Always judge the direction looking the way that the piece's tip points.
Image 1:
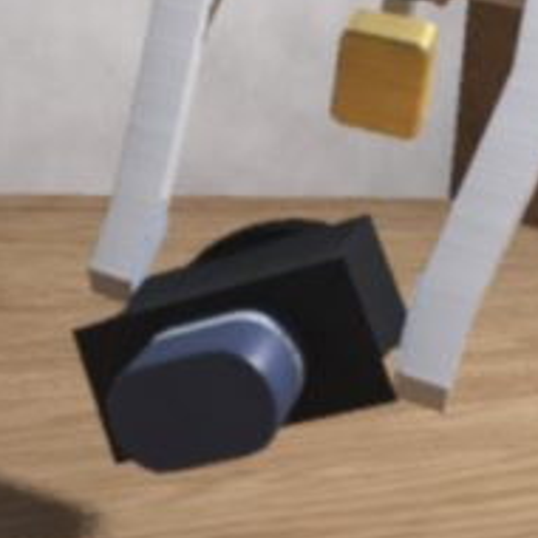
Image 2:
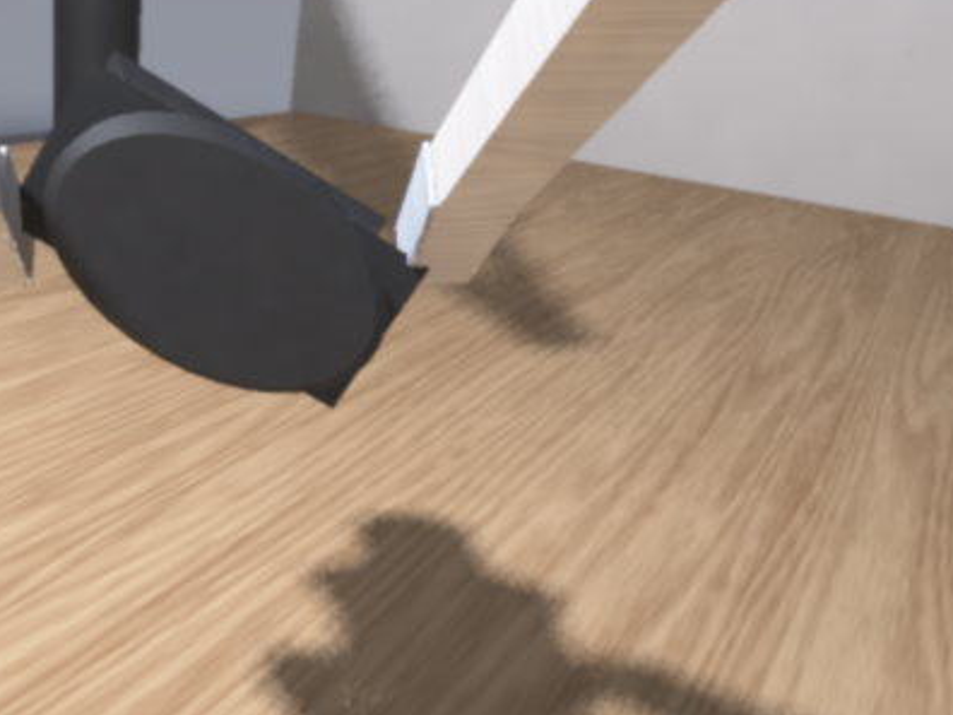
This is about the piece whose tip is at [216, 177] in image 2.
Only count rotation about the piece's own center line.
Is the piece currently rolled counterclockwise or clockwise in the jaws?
Clockwise
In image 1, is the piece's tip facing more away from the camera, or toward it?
Toward
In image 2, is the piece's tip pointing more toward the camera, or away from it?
Away
